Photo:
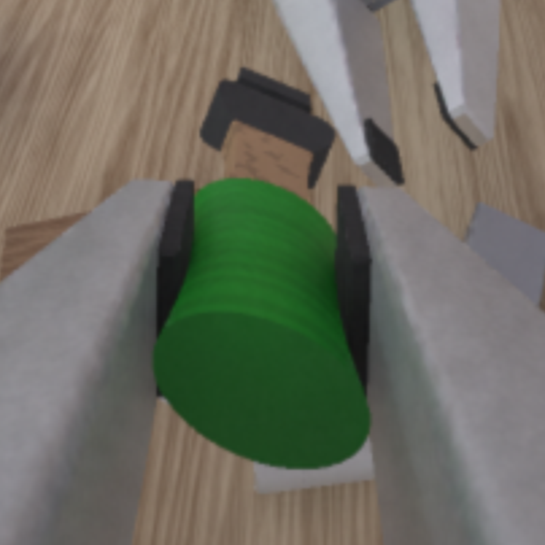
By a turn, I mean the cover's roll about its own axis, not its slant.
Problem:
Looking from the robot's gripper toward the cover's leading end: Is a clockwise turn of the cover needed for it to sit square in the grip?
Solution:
No
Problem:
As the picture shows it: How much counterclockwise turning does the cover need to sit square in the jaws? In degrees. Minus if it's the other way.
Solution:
21
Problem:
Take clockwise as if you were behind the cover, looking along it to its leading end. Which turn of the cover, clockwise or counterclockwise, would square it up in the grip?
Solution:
Counterclockwise
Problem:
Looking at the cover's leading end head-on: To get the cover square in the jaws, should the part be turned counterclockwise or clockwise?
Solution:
Clockwise
